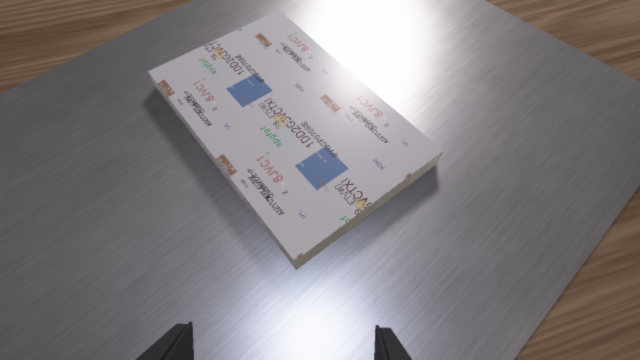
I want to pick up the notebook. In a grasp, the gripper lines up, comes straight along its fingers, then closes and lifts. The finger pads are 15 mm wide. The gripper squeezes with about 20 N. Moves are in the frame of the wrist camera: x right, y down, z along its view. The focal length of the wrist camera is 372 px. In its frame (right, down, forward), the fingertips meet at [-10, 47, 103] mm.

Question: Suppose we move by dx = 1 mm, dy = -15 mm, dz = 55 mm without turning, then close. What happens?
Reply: It slips out of the fingers as they lift.
